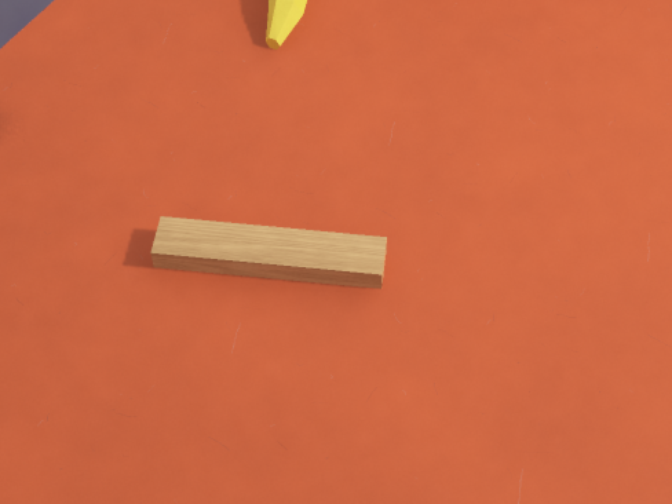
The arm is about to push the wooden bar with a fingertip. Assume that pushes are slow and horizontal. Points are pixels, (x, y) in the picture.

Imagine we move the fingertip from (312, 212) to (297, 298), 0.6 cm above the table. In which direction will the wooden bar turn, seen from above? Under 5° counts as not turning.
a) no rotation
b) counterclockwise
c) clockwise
c
